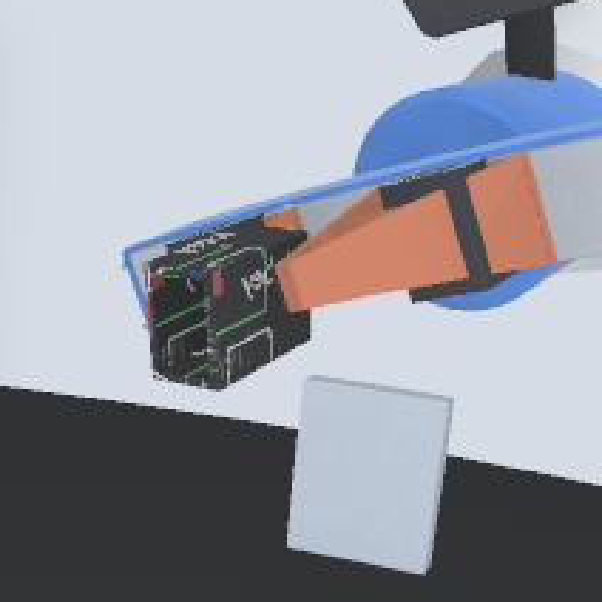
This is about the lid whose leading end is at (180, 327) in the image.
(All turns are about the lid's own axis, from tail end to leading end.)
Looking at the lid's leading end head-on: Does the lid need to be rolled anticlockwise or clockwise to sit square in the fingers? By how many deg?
18 degrees anticlockwise
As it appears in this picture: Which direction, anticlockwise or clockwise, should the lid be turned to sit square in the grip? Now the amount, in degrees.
18 degrees anticlockwise
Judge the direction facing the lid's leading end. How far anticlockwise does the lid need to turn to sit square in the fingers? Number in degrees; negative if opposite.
18
